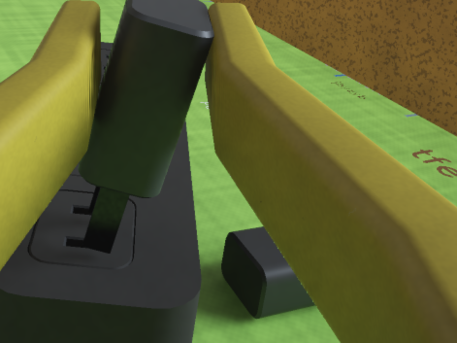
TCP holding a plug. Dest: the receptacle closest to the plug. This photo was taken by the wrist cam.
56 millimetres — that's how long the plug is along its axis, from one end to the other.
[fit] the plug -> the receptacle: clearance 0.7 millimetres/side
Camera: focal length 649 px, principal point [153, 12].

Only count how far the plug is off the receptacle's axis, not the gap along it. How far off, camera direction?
5 mm too close to the camera.

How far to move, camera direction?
5 mm away from the camera.

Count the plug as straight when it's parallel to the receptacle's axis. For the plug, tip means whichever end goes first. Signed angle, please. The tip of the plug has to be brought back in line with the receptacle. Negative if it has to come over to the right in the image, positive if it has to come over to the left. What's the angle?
-10°

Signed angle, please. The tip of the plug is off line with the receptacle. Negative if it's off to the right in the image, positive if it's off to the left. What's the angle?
10°

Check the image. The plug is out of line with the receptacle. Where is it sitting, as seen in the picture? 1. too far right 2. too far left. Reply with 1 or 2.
1

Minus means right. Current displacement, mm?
-3 mm
